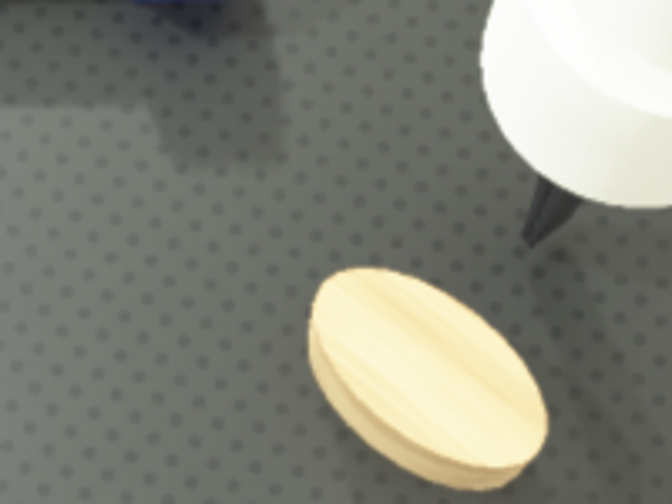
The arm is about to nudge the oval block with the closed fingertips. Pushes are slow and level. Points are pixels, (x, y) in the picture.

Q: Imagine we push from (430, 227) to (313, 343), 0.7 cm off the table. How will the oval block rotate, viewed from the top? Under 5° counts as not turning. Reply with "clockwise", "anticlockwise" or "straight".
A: anticlockwise
